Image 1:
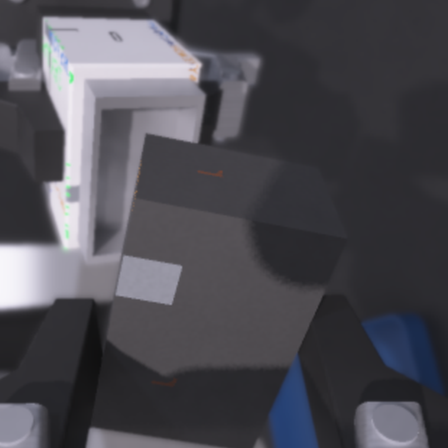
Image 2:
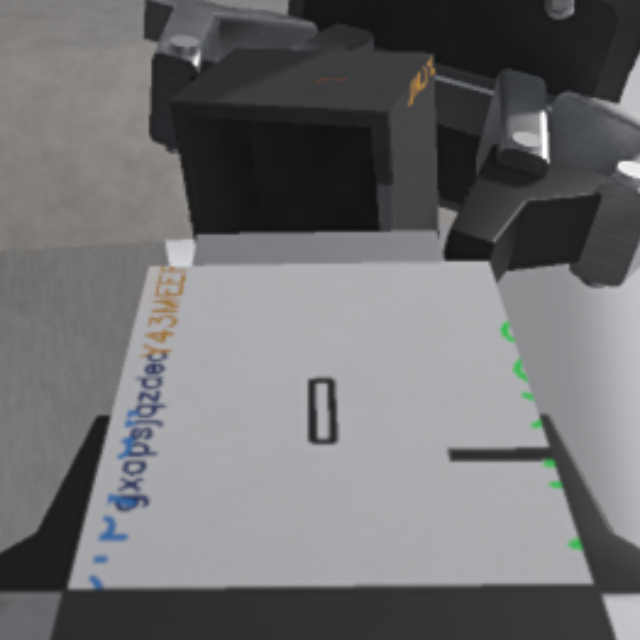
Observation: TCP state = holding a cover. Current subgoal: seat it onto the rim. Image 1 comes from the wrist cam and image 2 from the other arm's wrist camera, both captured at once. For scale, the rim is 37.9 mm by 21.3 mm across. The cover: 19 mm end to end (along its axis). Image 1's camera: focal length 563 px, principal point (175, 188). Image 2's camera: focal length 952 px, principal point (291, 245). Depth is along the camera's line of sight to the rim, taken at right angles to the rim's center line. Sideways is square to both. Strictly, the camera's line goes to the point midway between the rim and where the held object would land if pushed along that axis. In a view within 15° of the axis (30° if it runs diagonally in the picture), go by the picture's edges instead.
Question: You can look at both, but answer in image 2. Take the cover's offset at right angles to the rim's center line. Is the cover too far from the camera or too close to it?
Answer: Too far from the camera, by 1 mm.
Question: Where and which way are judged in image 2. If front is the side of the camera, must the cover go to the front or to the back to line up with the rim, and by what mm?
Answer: To the front, 1 mm.
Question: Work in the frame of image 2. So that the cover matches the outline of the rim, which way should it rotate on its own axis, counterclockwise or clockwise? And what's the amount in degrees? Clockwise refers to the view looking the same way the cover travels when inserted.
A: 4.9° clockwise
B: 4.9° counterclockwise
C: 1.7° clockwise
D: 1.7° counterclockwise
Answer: B
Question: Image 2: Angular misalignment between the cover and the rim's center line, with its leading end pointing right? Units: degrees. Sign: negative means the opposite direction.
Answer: -21.5
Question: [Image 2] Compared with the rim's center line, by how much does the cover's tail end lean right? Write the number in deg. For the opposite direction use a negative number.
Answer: +21.5
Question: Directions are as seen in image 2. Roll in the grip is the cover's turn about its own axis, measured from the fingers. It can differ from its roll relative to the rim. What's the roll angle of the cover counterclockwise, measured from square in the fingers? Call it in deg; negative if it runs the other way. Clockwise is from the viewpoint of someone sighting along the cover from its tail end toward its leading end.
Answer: -13.9
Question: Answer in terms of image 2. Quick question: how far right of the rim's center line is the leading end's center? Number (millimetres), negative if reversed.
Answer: -3
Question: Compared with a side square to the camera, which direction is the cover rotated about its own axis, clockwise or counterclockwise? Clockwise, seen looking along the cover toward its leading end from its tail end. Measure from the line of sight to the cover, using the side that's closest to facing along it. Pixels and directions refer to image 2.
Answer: Clockwise
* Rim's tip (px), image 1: (142, 184)
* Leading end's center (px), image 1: (200, 261)
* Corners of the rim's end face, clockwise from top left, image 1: (95, 97), (205, 95), (180, 253), (86, 265)
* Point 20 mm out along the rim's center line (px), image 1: (177, 244)
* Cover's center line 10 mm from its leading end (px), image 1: (201, 302)
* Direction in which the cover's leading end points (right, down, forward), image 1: [0.02, -0.50, 0.86]
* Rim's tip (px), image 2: (318, 397)
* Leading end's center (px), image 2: (292, 272)
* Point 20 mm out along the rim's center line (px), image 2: (315, 286)
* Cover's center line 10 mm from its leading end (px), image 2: (321, 233)
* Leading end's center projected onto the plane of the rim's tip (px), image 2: (291, 404)
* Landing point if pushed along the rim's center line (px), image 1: (155, 187)
